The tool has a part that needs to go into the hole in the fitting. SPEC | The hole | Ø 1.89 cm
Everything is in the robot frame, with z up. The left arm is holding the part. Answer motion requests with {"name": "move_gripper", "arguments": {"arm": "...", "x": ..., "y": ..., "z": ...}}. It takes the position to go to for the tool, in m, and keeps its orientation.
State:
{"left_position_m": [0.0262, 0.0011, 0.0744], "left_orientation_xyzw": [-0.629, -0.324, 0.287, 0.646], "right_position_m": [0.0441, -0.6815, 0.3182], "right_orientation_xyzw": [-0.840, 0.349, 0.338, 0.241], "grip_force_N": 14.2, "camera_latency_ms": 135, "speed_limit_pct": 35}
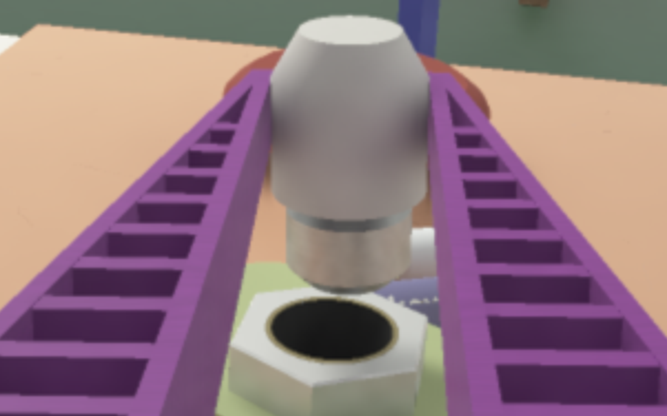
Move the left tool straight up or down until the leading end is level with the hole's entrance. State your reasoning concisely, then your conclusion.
Now at [0.0262, 0.0011, 0.0744]
Move by [0.0000, 0.0000, -0.0106]
x: 0.0262 + 0.0000 = 0.0262
y: 0.0011 + 0.0000 = 0.0011
z: 0.0744 - 0.0106 = 0.0638
=> {"name": "move_gripper", "arguments": {"arm": "left", "x": 0.0262, "y": 0.0011, "z": 0.0638}}
